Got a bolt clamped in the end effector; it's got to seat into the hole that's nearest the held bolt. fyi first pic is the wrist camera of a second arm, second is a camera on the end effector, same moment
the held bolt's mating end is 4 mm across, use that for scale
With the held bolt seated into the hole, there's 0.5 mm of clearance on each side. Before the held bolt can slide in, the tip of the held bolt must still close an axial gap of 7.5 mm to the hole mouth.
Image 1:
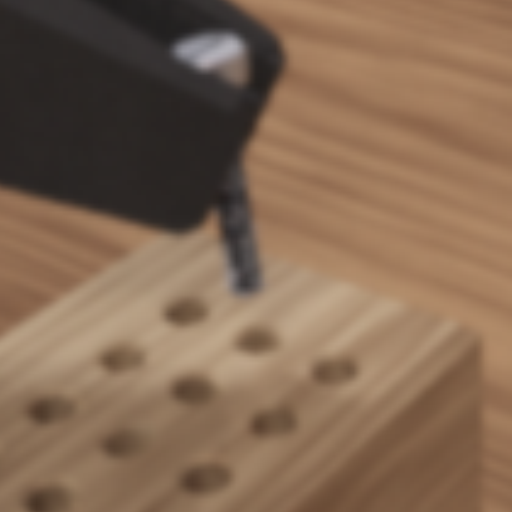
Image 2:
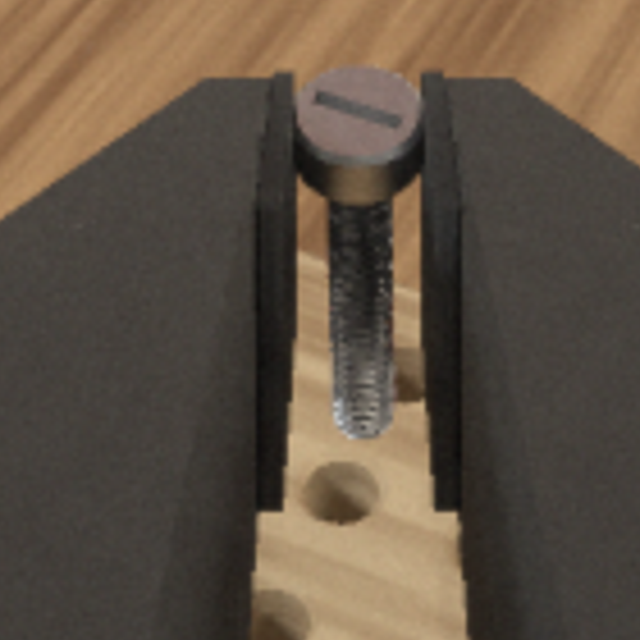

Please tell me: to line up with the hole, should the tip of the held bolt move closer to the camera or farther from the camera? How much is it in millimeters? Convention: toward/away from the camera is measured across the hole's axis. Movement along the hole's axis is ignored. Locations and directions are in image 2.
Farther, 0.4 mm

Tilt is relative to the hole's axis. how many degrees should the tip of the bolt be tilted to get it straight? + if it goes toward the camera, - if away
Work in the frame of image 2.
+4°

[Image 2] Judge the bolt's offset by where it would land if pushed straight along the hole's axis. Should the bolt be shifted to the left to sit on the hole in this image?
Yes

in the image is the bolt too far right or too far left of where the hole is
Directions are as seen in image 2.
too far right

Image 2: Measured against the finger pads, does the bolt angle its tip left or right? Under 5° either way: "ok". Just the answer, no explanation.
ok
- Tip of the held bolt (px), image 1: [246, 289]
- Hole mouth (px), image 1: [259, 339]
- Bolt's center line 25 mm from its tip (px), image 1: [211, 76]
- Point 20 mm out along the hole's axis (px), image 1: [243, 181]
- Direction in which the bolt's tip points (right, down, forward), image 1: [0.07, 0.84, 0.53]
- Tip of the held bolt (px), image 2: [363, 416]
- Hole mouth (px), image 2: [341, 486]
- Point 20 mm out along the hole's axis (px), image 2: [339, 274]
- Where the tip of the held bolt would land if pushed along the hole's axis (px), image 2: [363, 491]
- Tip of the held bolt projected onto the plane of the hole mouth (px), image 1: [252, 346]
